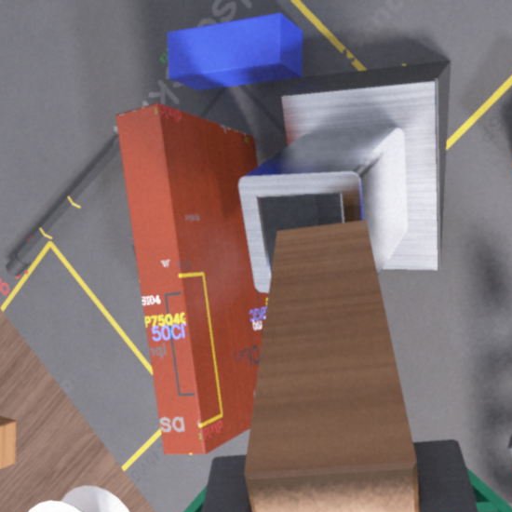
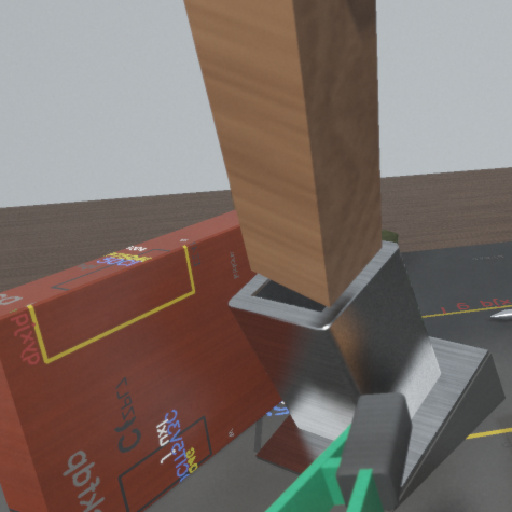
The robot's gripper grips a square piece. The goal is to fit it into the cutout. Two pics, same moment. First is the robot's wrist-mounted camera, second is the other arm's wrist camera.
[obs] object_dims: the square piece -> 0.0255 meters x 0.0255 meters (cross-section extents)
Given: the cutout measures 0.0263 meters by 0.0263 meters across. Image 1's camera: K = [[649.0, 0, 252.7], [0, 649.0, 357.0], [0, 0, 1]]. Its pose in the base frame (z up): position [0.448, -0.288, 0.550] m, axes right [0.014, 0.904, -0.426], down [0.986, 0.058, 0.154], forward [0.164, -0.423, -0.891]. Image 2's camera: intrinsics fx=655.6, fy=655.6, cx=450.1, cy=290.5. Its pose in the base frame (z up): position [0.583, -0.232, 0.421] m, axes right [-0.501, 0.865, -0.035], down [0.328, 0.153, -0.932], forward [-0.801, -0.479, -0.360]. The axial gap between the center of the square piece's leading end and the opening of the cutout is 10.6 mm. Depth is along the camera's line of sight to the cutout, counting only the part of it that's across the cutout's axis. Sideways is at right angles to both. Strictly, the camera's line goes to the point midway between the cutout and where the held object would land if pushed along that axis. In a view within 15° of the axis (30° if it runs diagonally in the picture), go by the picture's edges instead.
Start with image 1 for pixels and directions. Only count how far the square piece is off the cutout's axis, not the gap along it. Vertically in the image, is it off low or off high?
Low

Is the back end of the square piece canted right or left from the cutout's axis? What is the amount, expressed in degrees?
19° right
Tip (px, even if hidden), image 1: (325, 265)
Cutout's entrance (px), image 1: (302, 237)
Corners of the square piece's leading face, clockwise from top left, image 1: (280, 232), (363, 221), (369, 297), (290, 306)
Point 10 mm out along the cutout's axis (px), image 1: (291, 249)
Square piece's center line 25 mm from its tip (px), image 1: (327, 302)
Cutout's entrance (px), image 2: (313, 273)
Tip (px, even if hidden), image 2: (318, 260)
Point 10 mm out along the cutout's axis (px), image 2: (301, 247)
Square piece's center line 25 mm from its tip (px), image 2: (309, 191)
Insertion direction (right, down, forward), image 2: [0.22, 0.75, 0.62]
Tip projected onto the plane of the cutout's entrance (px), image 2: (331, 289)
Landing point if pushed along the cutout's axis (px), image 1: (336, 252)

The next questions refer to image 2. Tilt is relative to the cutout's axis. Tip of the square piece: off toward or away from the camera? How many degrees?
Away, 16°

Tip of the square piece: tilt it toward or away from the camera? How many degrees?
Toward, 16°
